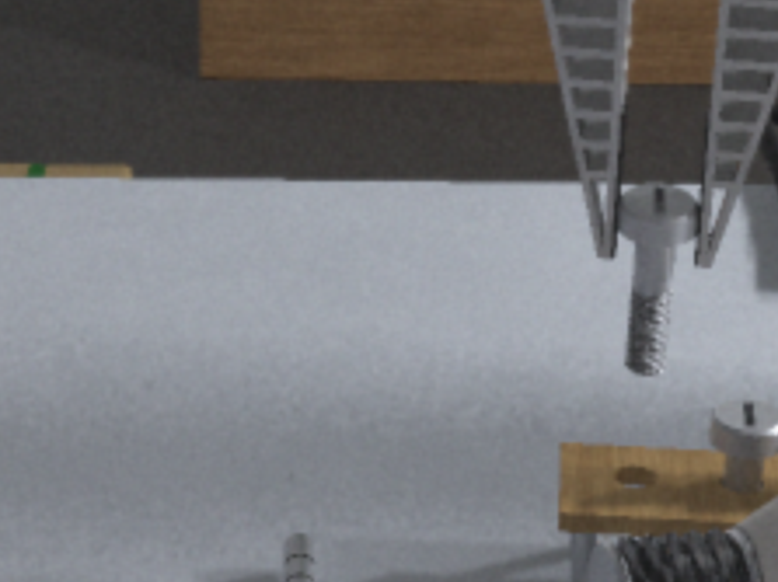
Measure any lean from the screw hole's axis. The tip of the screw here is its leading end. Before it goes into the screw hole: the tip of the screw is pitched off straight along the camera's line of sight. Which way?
Away from the lens
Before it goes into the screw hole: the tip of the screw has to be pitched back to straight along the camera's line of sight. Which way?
Toward the lens
